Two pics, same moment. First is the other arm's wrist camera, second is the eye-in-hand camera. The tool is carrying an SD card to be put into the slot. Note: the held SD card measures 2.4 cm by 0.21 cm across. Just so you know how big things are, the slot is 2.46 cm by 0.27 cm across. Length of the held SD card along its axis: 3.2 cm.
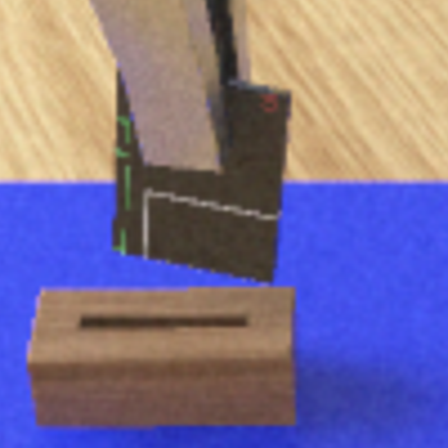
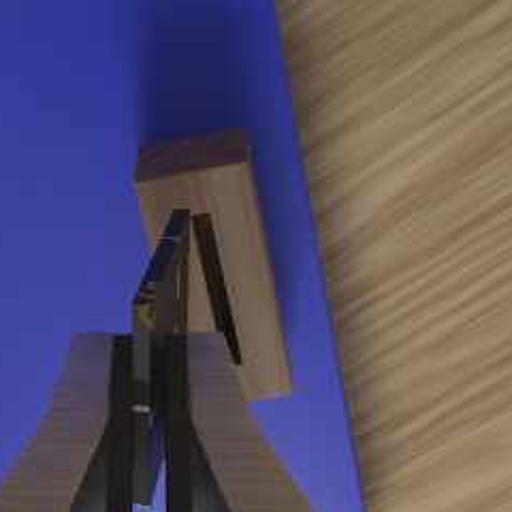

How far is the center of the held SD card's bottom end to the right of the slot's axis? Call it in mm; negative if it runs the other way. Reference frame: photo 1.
5.0

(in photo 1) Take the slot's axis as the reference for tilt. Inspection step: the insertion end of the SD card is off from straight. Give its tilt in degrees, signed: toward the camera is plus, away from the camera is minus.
4°

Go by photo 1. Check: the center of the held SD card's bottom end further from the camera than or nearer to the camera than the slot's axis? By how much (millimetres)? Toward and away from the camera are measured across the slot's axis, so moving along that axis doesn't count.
Further, 3.5 mm

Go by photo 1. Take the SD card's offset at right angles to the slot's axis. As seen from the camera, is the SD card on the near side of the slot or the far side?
far

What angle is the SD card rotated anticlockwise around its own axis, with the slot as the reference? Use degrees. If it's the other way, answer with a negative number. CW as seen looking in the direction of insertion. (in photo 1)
-13

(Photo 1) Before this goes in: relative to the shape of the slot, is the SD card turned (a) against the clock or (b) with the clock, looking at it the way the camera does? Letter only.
b

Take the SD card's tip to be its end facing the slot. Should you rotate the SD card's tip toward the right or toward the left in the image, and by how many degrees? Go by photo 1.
Toward the right, 7°
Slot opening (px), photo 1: x=164, y=321
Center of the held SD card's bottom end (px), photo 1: x=194, y=265
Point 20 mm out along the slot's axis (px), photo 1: x=153, y=216
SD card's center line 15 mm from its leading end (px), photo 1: x=199, y=180
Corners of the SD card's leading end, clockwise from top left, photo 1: x=116, y=244, x=275, y=278, x=272, y=286, x=112, y=252
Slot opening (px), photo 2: x=217, y=292
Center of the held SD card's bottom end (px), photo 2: x=180, y=293
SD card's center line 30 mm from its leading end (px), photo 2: x=144, y=399
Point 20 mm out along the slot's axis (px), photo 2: x=219, y=366
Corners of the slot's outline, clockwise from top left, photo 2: x=190, y=215, x=209, y=212, x=242, y=364, x=224, y=367
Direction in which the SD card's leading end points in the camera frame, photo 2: [0.16, -0.28, 0.95]
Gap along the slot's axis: 7.4 mm
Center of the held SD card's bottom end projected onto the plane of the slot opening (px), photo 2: x=181, y=269
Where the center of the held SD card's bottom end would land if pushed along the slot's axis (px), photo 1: x=197, y=302

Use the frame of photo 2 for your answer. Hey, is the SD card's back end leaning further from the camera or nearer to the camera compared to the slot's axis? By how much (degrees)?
Nearer, 5°
